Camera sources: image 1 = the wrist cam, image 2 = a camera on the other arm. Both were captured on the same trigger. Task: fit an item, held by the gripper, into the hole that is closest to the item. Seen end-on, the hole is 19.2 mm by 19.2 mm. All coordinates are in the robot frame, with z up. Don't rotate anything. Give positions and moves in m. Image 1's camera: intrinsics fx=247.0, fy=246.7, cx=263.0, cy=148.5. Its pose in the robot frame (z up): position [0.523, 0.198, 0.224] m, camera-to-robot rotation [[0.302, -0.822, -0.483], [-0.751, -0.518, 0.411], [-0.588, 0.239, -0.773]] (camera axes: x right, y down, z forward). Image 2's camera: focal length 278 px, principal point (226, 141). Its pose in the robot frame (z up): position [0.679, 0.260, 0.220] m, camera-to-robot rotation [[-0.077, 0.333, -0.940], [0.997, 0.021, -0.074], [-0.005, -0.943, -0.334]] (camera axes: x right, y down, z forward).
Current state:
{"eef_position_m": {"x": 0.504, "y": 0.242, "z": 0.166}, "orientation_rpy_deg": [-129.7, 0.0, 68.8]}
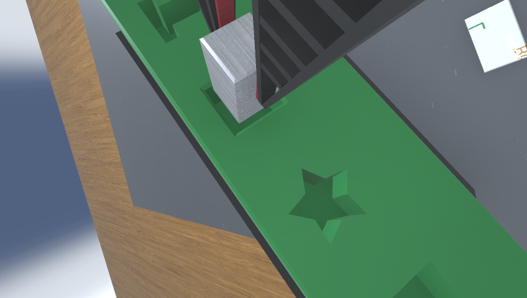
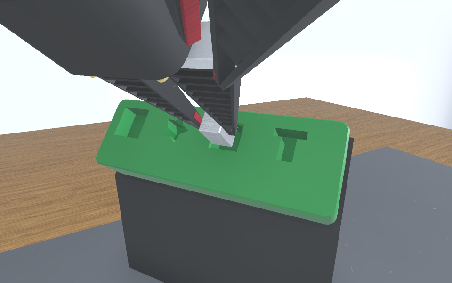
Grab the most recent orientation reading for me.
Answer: [-129.7, 0.0, 68.8]

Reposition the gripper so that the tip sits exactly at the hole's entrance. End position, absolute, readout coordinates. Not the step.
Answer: {"x": 0.504, "y": 0.243, "z": 0.166}

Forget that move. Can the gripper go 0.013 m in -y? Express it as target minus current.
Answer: {"x": 0.000, "y": -0.013, "z": 0.000}
